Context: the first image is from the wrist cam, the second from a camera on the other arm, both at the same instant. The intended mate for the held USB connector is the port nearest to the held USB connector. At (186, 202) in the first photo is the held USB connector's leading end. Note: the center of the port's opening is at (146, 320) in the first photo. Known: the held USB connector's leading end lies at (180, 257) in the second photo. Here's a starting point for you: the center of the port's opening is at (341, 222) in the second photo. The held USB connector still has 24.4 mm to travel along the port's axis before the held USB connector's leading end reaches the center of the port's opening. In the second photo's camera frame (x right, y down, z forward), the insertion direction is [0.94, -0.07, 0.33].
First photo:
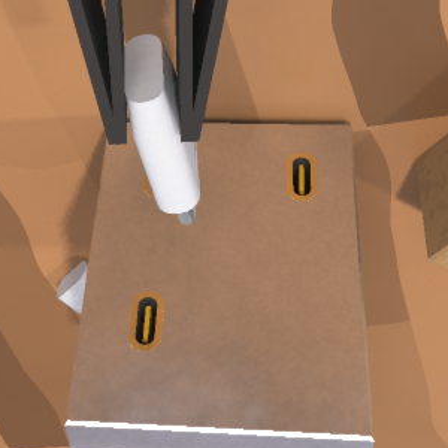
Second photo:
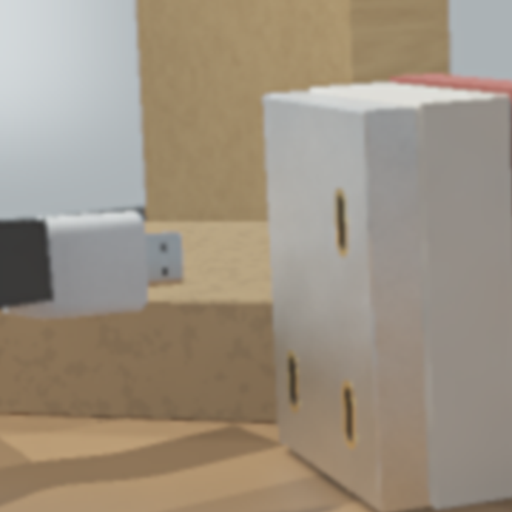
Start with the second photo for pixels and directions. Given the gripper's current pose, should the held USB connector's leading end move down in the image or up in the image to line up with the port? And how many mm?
3.1 mm up
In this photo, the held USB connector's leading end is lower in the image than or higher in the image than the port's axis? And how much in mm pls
3.1 mm lower
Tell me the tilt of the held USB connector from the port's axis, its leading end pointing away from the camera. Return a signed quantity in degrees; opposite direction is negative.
9
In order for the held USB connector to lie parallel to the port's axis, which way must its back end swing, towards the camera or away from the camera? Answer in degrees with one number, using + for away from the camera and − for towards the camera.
9
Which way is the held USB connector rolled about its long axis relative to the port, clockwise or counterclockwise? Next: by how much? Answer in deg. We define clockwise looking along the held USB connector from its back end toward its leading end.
6° counterclockwise
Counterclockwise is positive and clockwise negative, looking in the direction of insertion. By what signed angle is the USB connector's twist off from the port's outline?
+6°
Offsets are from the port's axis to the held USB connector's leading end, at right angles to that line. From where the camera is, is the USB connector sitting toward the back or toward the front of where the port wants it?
back
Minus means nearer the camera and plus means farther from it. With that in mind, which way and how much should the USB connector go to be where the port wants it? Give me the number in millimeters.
-7.9 mm
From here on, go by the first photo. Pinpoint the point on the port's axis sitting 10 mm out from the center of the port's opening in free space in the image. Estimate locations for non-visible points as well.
(141, 283)
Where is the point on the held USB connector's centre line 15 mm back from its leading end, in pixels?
(165, 137)
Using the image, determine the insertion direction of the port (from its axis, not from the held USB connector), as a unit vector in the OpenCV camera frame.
[0.10, 0.73, 0.67]
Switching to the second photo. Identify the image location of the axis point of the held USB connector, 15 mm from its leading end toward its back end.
(91, 264)
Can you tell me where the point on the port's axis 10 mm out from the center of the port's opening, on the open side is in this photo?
(281, 228)
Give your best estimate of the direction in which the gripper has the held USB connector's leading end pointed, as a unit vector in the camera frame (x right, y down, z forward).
[0.89, -0.04, 0.46]
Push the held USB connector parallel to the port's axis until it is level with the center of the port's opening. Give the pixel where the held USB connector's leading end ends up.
(325, 243)
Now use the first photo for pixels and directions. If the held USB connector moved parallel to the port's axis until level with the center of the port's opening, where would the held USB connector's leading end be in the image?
(193, 299)
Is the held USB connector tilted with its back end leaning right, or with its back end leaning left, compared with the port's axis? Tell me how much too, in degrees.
9° left
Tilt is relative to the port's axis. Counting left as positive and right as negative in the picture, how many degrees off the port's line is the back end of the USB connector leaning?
9°
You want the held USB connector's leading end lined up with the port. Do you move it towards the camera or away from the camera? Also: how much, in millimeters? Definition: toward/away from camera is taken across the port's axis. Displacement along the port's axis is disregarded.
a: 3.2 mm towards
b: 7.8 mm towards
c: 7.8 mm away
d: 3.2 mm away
a
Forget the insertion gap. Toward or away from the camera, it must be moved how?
Toward the camera
